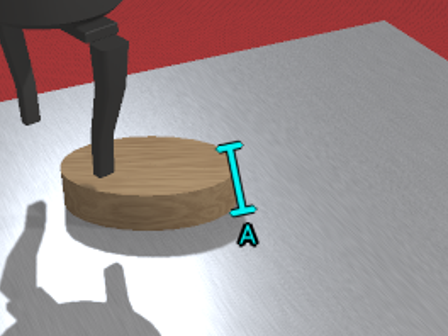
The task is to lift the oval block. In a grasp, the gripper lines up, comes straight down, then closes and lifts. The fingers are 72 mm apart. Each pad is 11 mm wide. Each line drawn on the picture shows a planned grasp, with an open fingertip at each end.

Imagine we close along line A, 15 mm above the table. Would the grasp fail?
Yes.
